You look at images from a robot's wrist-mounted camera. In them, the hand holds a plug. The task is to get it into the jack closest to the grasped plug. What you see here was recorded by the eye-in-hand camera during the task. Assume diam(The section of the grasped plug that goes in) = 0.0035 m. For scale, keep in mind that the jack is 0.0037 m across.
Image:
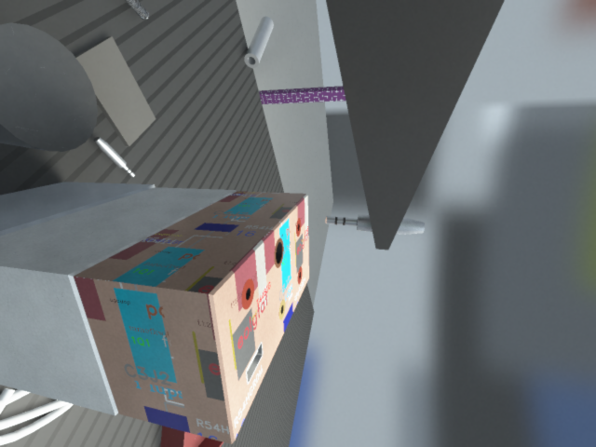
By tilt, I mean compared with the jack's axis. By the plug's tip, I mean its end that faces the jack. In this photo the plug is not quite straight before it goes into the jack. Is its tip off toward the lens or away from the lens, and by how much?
Toward the lens, 5°
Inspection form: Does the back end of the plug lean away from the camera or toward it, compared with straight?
The back end leans 5° away from the camera.
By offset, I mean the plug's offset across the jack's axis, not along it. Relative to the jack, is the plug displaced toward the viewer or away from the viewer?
Toward the viewer
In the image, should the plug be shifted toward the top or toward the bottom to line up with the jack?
Toward the bottom
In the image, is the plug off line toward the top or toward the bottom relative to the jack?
Toward the top
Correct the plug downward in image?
Yes
